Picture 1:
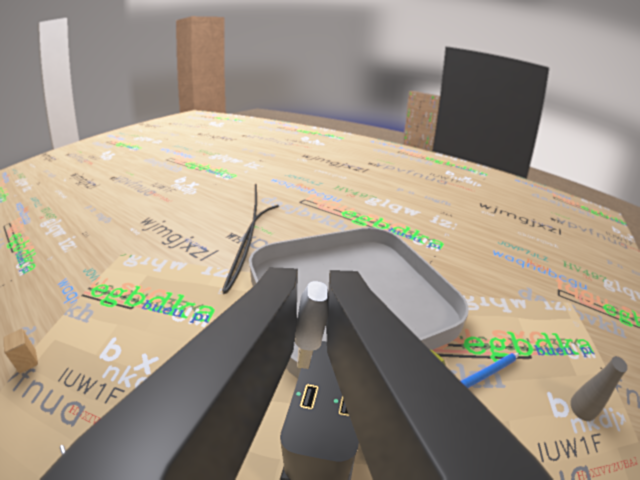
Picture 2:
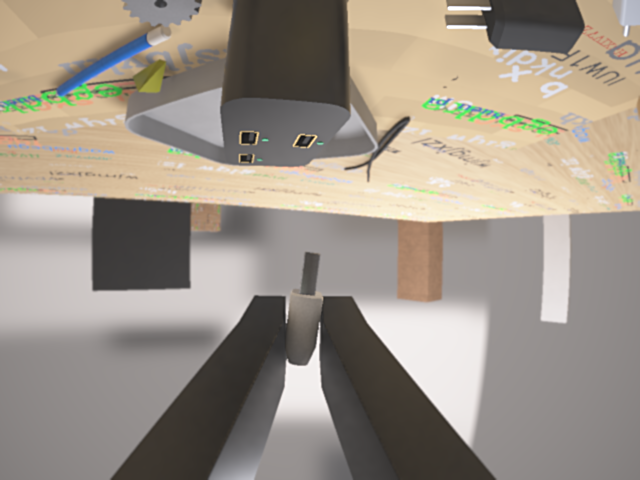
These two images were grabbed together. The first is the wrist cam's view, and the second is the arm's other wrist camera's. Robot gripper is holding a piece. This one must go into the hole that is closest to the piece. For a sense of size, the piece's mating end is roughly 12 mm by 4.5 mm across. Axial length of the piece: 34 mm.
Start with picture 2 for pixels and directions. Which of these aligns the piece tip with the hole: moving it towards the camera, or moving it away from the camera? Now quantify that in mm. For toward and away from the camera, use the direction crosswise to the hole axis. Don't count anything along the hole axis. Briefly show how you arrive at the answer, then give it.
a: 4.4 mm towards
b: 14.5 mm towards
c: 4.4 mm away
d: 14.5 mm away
Picture 2: tip at x=312, y=252, hole at x=304, y=141
Picture 1: tip at x=303, y=356, hole at x=309, y=396
Let g be the gap along the axis, d the offset away from picture 2's camera, and s the offset to the right in picture 2
s ≈ 2.7 mm
In picture 2 it looks 32.4 mm out along the axis: 0.95 g + 0.31 d = 32.4
In picture 1 it looks 15.5 mm out along the axis: 0.54 g + 0.84 d = 15.5
Solving: g = 35.5 mm, d = -4.4 mm
Answer: c
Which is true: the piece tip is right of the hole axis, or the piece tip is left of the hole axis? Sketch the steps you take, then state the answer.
Tip at x=312, y=252, hole at x=304, y=141
Gap along the axis ≈ 35.4 mm
Pushed straight in, it lands at x=313, y=137
Its miss has a component of 8.7 px right
Scale that way ≈ 3.18 px/mm
Offset = 8.7 / 3.18 = 2.7 mm
Answer: right
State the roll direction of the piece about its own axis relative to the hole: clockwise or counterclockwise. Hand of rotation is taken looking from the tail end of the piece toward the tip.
counterclockwise
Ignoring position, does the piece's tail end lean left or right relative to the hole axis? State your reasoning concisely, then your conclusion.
Tip at x=312, y=252
30 mm back along its center line: x=299, y=349
If it were straight, that would be at x=311, y=350
The difference has a component of 12.4 px left
At about 3.28 px/mm, that's 12.4 / 3.28 = 3.8 mm
Its tail end leans asin(3.8 / 30) = 7° that way, so its tip points right
Answer: left
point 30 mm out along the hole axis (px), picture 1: x=310, y=357
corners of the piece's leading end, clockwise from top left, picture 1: x=298, y=344, x=309, y=345, x=308, y=369, x=296, y=367
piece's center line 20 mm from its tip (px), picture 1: x=311, y=320
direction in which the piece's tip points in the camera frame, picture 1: [-0.16, 0.84, 0.51]
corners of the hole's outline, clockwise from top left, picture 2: x=300, y=134, x=316, y=135, x=307, y=147, x=293, y=146
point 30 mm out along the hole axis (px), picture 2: x=303, y=234
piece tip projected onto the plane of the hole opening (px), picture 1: x=303, y=403
